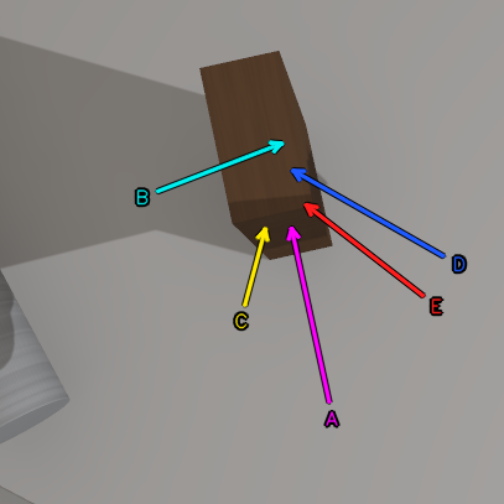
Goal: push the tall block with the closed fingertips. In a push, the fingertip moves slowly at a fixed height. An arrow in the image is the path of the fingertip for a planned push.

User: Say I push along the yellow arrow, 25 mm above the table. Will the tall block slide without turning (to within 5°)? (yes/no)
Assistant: yes
